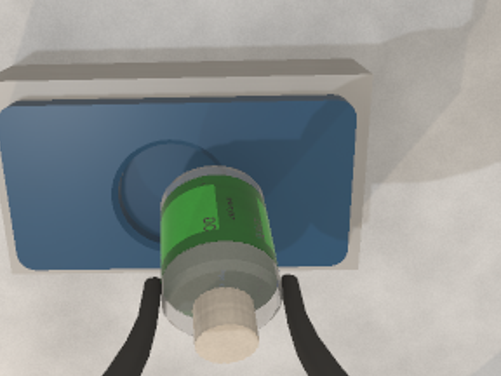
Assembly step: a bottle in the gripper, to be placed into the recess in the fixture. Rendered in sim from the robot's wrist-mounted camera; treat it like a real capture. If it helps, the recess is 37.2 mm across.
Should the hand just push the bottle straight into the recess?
No. Tilt the bottle's back end 7° to the left and 18° nearer to the camera, pivoting on its leading end. Shift the bottle 1.3 cm to the left and 0.3 cm further from the camera. Then guide it straight in.
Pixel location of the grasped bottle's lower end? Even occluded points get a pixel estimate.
[212, 202]
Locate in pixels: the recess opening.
[172, 198]
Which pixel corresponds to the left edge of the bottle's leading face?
[167, 201]
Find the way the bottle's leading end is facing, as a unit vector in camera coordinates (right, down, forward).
[-0.07, -0.65, 0.76]
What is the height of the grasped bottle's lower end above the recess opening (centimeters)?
0.8
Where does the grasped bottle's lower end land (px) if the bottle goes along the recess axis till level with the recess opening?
[212, 193]
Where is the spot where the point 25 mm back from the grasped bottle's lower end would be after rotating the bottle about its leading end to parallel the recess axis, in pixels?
[211, 235]
